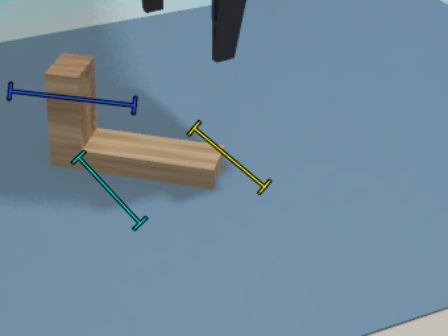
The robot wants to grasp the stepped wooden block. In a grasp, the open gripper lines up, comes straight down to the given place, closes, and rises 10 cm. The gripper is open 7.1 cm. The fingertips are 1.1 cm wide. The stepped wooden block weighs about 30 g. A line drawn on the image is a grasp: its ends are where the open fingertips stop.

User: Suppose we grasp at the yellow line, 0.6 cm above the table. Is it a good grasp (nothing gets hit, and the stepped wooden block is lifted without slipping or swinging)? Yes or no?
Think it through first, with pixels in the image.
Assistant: Open fingertips: (194, 128) and (264, 186)
Way in: clear.
The fingers overlap it by 0.6 cm from their tips.
They only catch its edge, so the first finger pushes it aside.
Answer: No
